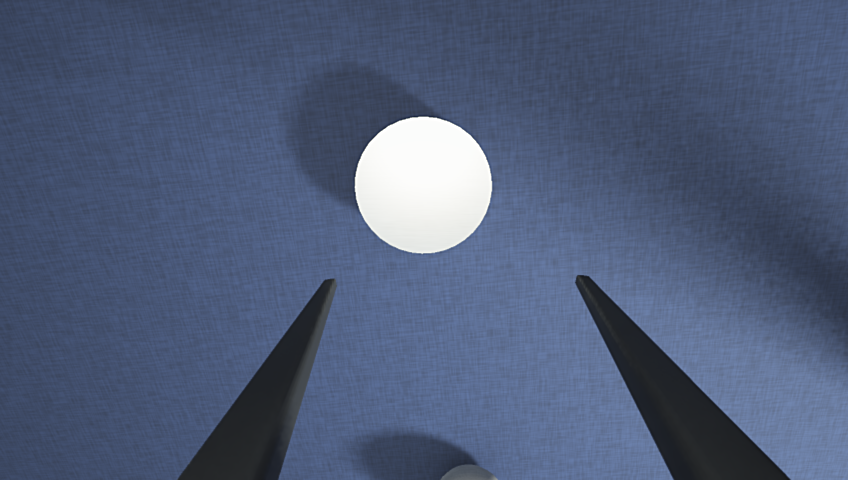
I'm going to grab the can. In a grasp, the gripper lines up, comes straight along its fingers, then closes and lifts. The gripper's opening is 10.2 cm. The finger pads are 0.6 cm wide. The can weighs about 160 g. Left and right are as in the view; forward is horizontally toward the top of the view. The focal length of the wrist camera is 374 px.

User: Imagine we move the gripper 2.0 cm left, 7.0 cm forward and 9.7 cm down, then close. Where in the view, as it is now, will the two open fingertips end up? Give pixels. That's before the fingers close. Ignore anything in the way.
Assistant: (333, 115) and (498, 111)

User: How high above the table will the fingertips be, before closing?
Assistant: 2.3 cm

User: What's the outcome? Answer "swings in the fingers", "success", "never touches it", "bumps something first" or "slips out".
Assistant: slips out
